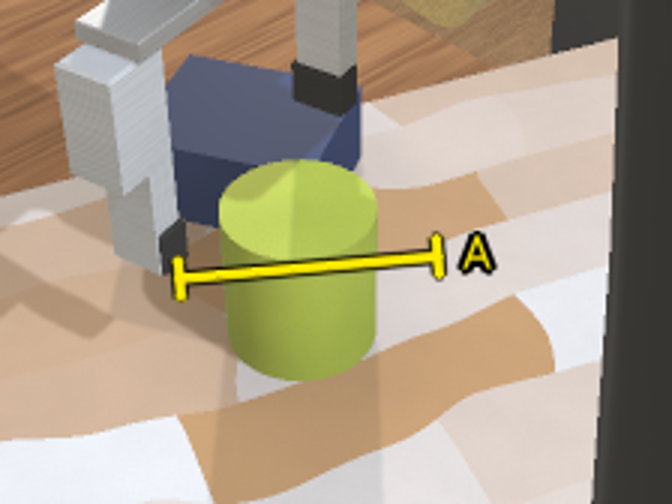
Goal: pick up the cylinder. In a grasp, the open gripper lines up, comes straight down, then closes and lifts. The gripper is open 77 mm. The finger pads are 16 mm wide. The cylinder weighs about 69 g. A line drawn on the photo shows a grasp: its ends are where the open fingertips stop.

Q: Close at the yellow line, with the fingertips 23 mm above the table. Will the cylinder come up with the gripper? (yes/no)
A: yes
